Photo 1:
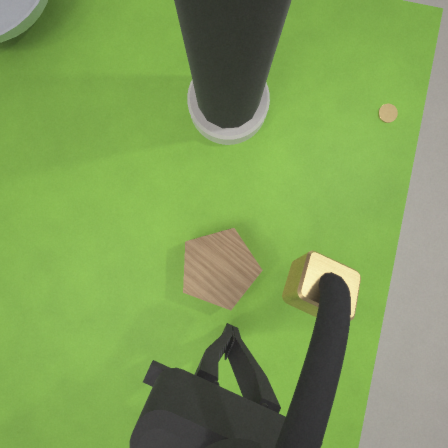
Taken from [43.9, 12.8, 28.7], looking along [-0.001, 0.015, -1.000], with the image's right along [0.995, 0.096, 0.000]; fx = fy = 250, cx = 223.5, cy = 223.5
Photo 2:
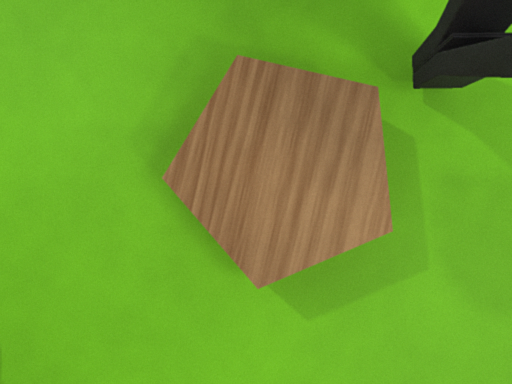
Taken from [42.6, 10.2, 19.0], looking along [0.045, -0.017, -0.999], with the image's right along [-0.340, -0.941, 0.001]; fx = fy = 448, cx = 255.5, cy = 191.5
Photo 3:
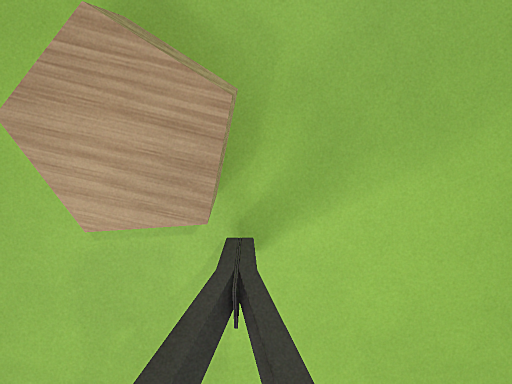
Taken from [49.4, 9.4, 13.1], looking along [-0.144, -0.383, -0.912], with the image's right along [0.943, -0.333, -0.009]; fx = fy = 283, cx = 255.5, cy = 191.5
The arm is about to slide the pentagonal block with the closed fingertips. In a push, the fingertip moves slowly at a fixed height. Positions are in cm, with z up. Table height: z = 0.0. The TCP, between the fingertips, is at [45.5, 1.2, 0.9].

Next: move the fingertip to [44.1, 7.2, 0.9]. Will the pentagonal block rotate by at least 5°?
No

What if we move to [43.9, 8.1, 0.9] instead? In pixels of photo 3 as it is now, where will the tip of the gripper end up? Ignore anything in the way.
[150, 143]

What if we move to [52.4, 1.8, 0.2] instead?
[364, 200]

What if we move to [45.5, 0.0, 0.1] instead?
[248, 262]
